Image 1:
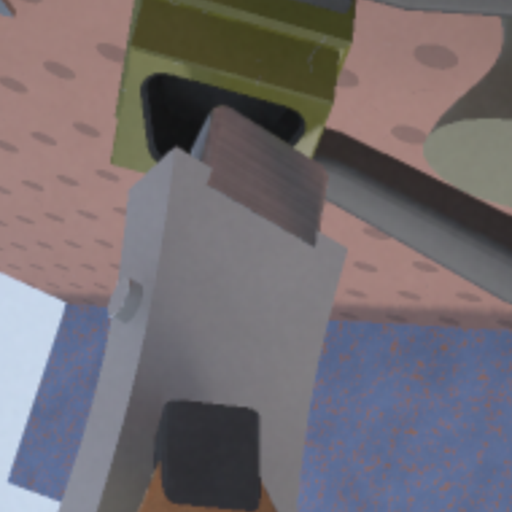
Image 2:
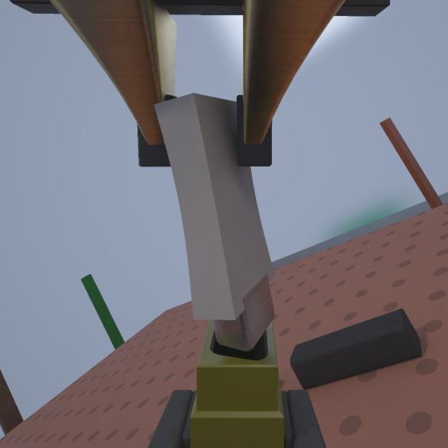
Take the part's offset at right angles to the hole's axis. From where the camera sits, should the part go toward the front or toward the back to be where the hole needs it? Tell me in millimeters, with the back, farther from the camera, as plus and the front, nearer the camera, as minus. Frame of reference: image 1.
+1 mm
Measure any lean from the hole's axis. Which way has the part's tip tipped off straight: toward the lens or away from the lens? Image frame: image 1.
Toward the lens, by 10°.
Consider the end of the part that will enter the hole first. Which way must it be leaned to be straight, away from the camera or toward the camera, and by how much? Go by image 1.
Away from the camera, 10°
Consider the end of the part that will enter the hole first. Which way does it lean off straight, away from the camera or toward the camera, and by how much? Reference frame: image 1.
Toward the camera, 10°
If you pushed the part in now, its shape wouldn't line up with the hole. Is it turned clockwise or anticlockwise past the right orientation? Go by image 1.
It's turned clockwise past it.
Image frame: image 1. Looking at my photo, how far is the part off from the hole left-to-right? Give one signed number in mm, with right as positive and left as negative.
+6 mm
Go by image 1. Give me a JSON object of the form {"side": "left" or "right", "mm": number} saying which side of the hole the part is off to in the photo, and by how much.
{"side": "right", "mm": 6}
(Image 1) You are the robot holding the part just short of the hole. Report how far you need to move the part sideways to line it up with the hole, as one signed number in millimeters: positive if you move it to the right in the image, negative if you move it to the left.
-6 mm
